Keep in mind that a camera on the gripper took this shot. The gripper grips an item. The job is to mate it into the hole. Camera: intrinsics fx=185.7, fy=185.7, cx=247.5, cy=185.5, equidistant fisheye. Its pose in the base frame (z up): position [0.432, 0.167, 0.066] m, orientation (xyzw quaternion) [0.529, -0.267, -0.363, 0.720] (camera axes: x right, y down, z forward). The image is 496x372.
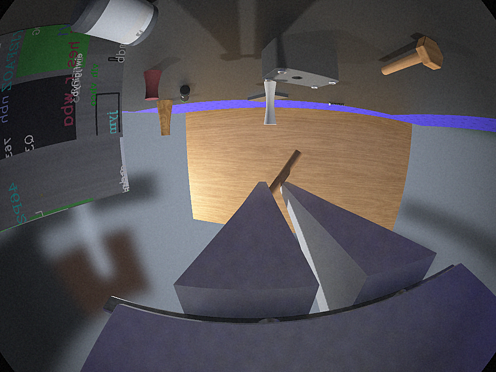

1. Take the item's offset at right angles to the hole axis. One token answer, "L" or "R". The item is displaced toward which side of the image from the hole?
R
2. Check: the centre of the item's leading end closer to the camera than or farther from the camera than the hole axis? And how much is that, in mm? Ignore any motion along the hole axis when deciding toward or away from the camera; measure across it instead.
Hard to tell from this view: probably between 2.0 mm closer and 11.0 mm farther. I'd look again from closer, or from another side.
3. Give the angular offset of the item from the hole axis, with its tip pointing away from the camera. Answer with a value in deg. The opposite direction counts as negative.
16
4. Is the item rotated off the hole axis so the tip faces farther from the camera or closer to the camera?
farther
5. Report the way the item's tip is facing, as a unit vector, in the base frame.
[0.26, -0.50, -0.82]
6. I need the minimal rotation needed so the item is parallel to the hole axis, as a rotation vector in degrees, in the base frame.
[31, 16, 0]
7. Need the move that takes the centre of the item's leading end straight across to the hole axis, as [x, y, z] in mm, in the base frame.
[-1.1, 2.7, 0.0]
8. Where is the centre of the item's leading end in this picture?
(299, 152)
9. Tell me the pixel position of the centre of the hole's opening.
(297, 77)
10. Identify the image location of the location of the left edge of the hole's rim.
(291, 77)
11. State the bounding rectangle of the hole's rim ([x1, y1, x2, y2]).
[291, 76, 302, 79]
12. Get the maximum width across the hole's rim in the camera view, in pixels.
11
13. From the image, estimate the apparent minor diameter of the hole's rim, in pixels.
3
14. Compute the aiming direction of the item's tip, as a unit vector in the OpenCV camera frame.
[0.56, -0.81, -0.16]
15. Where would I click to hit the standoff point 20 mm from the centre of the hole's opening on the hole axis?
(297, 101)
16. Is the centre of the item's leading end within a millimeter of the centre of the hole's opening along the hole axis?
no
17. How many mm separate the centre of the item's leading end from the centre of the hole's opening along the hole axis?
60.6 mm
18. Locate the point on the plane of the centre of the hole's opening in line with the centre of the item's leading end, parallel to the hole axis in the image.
(300, 78)
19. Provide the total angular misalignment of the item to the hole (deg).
35
